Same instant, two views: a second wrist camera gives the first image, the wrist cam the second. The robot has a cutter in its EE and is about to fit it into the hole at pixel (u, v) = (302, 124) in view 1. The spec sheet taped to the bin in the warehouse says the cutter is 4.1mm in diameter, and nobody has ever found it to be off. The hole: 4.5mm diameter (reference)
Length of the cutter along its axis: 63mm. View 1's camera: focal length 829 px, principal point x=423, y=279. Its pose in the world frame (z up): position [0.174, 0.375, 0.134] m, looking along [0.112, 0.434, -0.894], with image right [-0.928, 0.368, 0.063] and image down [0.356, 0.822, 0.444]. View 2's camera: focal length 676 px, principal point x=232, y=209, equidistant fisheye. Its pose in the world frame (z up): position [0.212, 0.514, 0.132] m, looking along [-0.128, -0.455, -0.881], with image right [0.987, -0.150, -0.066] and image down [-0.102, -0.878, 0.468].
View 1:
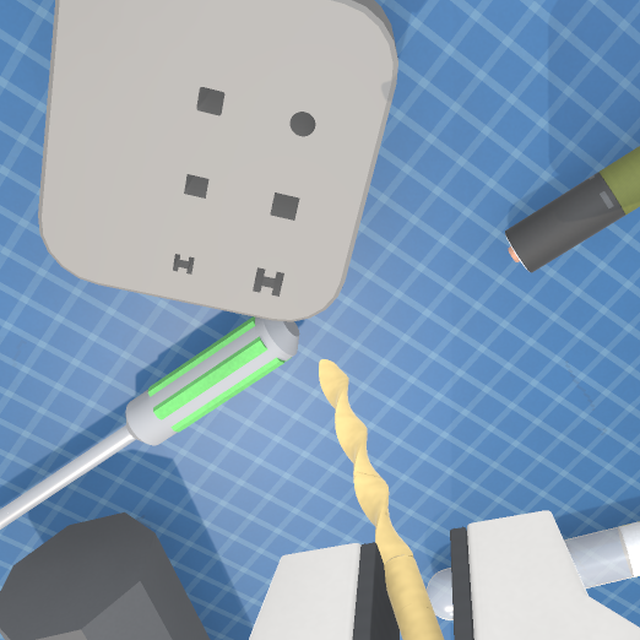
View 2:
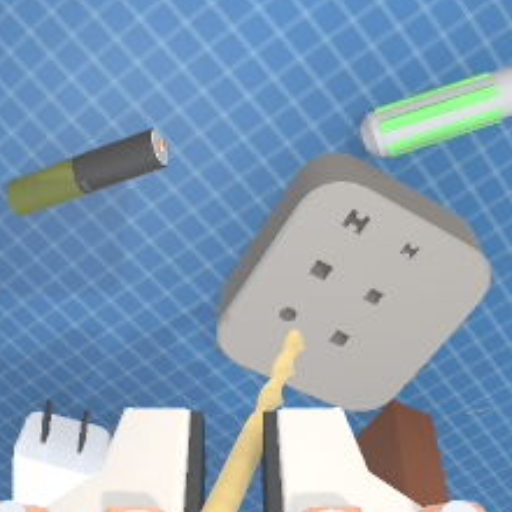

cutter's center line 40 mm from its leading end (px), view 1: x=411, y=604
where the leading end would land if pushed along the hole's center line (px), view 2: x=295, y=231

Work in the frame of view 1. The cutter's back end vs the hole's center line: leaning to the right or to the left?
right

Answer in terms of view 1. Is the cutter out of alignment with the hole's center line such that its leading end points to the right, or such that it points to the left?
left
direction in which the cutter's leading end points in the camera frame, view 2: [0.27, -0.25, 0.93]
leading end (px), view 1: x=329, y=366

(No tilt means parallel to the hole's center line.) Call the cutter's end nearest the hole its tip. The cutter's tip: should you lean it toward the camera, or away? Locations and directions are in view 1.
away

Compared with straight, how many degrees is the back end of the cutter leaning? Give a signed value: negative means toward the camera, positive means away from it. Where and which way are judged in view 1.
+7°
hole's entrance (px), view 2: x=288, y=314
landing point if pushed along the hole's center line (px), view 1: x=337, y=250

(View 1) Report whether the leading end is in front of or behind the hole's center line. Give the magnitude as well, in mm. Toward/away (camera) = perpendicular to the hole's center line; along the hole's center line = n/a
behind, 23 mm

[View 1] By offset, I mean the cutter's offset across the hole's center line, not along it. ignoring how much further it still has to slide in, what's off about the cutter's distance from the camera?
it's too far
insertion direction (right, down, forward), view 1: [-0.06, -0.44, 0.89]
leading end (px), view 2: x=297, y=337
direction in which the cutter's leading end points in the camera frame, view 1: [-0.31, -0.57, 0.76]
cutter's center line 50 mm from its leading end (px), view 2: x=224, y=500

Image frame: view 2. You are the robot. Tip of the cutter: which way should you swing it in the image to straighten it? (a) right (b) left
b

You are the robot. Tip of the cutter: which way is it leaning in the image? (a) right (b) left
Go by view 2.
a
